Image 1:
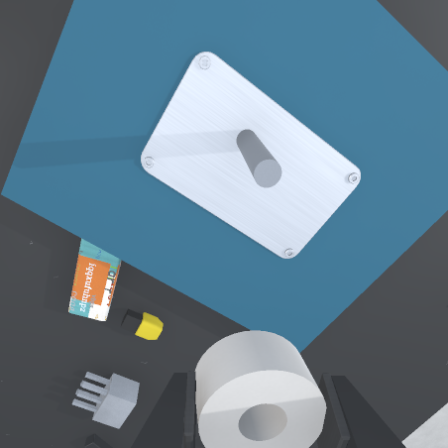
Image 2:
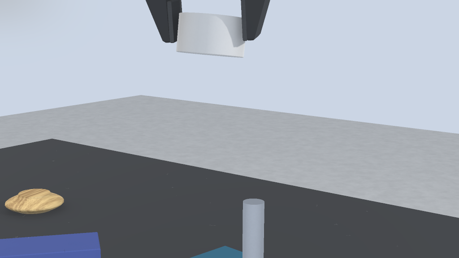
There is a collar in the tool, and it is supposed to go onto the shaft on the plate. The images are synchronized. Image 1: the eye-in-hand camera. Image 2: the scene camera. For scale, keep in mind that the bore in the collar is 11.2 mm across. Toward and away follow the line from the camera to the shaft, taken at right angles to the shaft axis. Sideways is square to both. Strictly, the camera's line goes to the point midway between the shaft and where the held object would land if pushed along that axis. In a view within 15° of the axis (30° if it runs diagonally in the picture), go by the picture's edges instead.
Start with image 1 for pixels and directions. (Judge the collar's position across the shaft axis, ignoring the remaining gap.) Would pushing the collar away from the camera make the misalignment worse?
Yes
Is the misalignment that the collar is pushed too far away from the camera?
Yes
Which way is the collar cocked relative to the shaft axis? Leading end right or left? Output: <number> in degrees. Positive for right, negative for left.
-6
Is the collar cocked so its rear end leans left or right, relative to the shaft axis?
Right
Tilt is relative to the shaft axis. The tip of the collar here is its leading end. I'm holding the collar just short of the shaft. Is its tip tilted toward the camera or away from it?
Away from the camera.
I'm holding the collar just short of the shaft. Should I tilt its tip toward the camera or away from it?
Toward the camera.
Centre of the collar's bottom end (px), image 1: (248, 377)
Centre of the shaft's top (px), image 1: (267, 173)
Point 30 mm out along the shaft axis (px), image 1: (283, 198)
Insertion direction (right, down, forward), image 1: [-0.01, -0.55, 0.84]
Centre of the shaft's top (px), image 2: (253, 201)
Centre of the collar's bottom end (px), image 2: (209, 54)
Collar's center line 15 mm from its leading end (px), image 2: (212, 19)
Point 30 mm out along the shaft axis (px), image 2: (254, 142)
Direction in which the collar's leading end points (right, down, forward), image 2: [-0.09, 0.99, 0.09]
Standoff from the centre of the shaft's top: 75 mm
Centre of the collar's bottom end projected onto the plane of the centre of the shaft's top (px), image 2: (209, 220)
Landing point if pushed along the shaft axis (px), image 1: (226, 253)
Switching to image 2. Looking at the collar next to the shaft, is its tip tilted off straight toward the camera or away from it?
Its tip is tilted off toward the camera.
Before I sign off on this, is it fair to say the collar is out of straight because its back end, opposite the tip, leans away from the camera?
Yes
